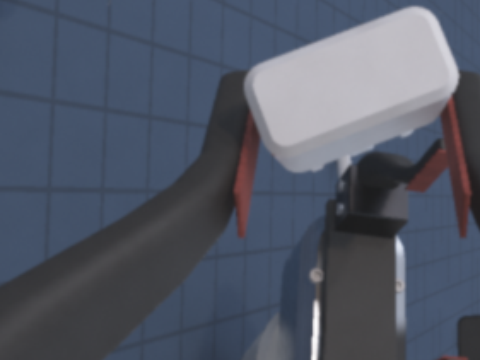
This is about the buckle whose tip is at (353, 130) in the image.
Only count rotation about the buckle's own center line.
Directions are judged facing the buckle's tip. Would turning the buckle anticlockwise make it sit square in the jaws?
yes
